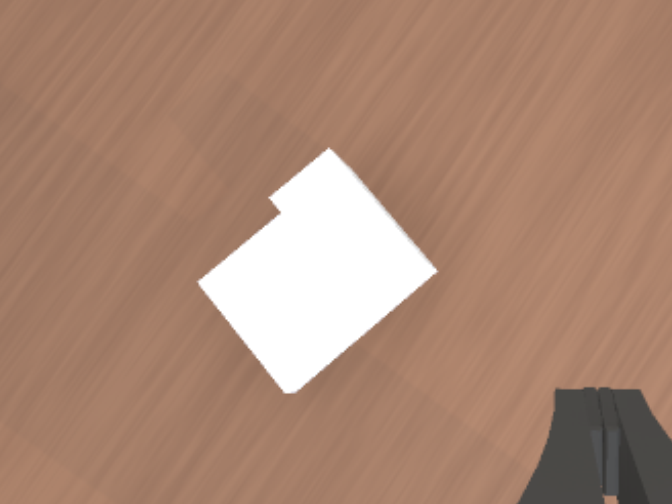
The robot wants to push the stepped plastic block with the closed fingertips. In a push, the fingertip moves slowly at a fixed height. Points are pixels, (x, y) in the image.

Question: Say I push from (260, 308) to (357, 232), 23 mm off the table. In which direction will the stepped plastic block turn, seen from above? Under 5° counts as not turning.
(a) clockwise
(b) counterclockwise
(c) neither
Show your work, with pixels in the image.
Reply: In the image, it goes mostly right.
The center of mass is at (332, 260). Projected to the push's height, it's at (326, 258).
The push's line passes through the center of mass.
Pushing right, through the center of mass, slides it with almost no turn.
Answer: c
